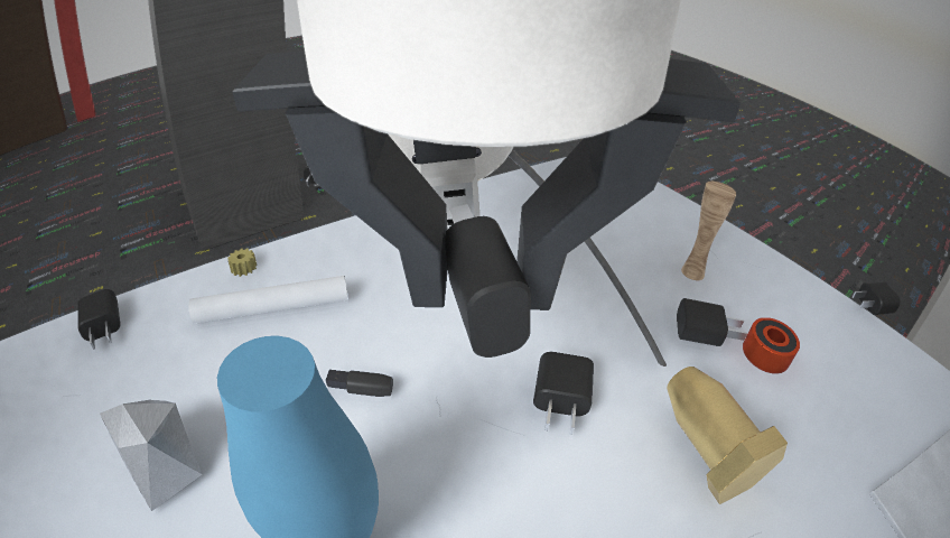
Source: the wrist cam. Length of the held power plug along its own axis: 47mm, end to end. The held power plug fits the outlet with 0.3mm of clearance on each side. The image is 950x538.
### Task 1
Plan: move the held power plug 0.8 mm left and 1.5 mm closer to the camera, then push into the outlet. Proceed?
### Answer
Not yet. That move goes the wrong way. Swing the held power plug's rear end 9° left, pivoting on its leading end. Move the held power plug 0.8 mm left and 1.5 mm farther from the camera. Then guide it straight in.
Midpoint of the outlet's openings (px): (456, 207)
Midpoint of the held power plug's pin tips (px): (460, 221)
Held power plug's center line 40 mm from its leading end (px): (494, 306)
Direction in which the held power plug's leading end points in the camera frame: [-0.26, -0.67, 0.70]
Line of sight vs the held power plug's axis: 40°
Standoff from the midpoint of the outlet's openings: 10.0 mm
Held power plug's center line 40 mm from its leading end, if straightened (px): (471, 311)
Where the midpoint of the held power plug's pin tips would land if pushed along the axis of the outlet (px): (458, 204)
